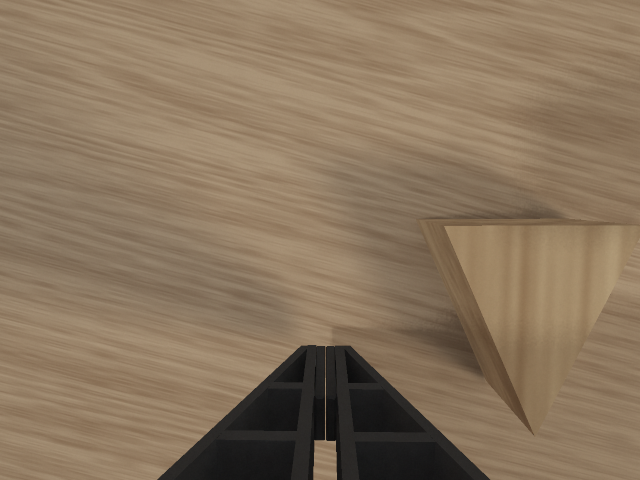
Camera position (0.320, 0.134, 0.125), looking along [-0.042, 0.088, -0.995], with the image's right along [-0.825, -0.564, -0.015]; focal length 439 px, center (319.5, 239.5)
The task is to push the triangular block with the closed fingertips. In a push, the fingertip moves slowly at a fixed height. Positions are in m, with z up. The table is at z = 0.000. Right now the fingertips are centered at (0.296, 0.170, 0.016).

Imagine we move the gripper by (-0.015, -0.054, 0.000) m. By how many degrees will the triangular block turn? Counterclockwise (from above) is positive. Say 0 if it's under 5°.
-36

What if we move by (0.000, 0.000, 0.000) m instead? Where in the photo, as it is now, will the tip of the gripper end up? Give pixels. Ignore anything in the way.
(325, 363)

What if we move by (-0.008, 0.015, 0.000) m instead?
(318, 425)
